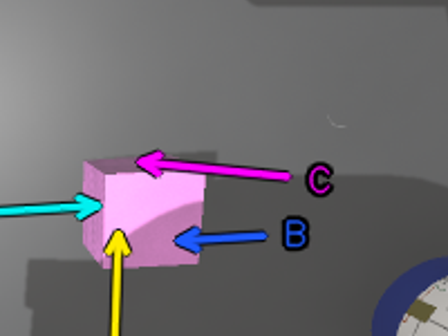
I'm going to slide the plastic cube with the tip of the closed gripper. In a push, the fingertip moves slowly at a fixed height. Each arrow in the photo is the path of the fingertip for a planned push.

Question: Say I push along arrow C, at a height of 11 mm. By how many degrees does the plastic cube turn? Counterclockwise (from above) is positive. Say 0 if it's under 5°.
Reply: 28

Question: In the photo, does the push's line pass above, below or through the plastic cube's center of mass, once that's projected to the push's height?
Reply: Above it

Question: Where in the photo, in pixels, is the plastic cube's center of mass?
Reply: [138, 209]

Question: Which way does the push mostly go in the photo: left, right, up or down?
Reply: left

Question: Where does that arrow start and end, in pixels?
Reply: From [287, 176] to [141, 162]
